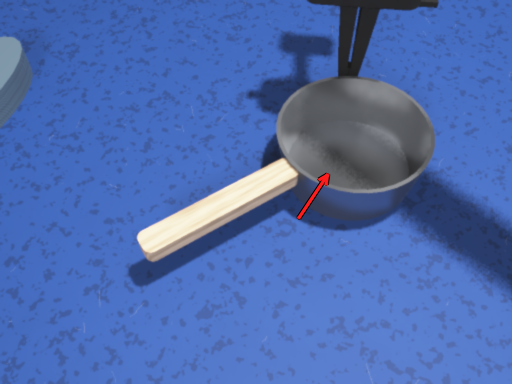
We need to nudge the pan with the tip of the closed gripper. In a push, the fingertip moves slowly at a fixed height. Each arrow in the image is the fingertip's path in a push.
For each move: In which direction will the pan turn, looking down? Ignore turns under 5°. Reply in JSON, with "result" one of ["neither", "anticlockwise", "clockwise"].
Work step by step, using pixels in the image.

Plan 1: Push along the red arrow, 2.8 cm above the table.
Center of mass: (341, 158)
Path: (298, 217) to (327, 175)
The line of the push goes through the center of mass.
That leaves almost no lever to turn it.
Answer: {"result": "neither"}
